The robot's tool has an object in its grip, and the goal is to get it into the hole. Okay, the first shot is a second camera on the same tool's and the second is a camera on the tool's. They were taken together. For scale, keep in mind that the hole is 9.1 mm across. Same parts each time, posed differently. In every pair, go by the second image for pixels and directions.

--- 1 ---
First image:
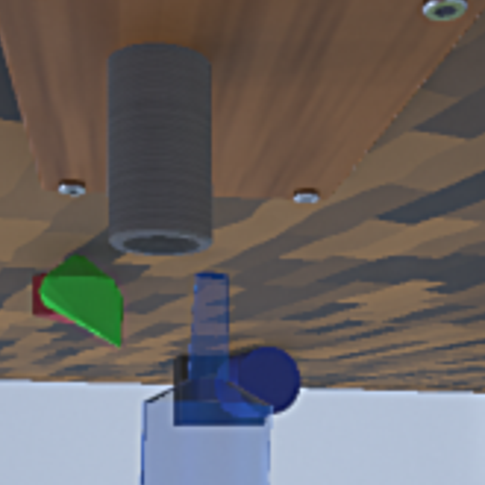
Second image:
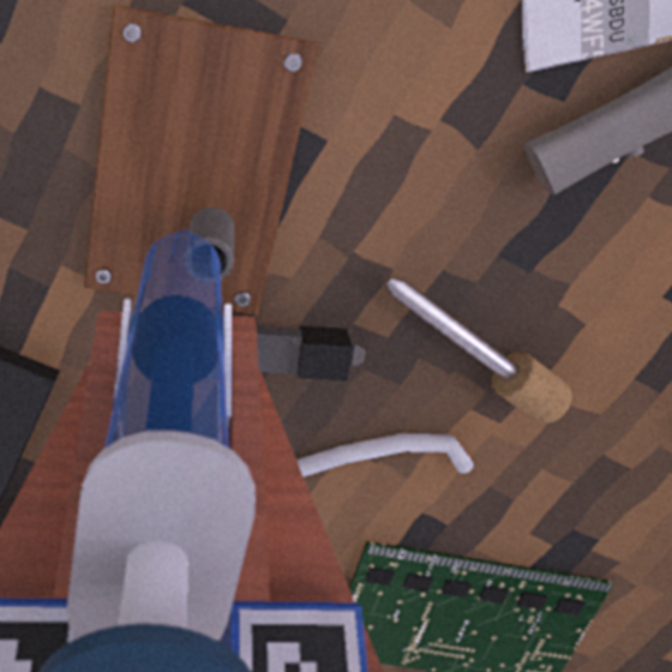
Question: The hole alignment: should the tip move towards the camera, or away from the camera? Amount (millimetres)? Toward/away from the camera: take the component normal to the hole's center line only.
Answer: 6.4 mm away
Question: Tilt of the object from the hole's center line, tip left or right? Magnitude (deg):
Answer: 3 deg left
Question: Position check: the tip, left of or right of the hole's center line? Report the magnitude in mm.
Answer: 6.5 mm left
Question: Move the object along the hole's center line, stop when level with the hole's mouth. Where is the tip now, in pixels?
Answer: (185, 233)
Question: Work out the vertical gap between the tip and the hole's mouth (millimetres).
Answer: 2.2

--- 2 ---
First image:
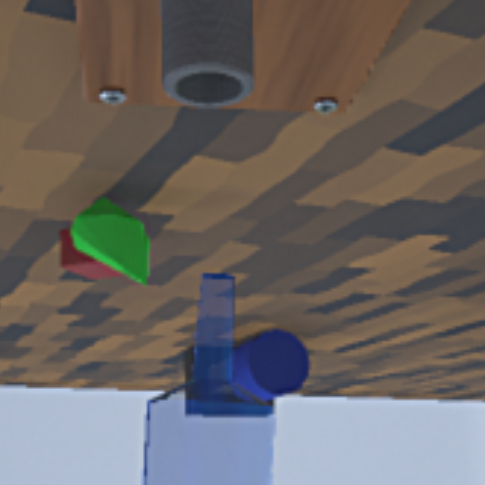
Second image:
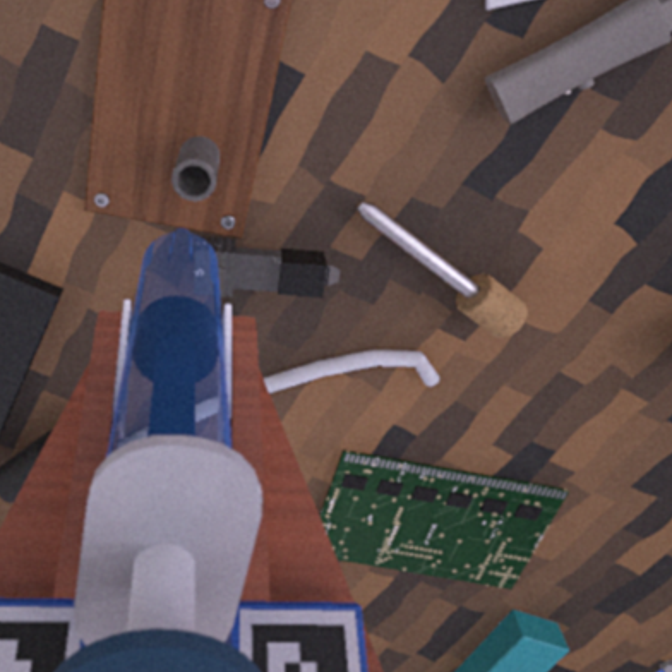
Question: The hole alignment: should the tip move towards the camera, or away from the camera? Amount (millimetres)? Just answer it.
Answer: 3.8 mm towards
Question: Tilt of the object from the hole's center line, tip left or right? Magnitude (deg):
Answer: 4 deg left
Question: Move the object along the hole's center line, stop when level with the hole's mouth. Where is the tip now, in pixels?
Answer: (191, 193)
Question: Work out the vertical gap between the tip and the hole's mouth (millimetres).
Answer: 26.2
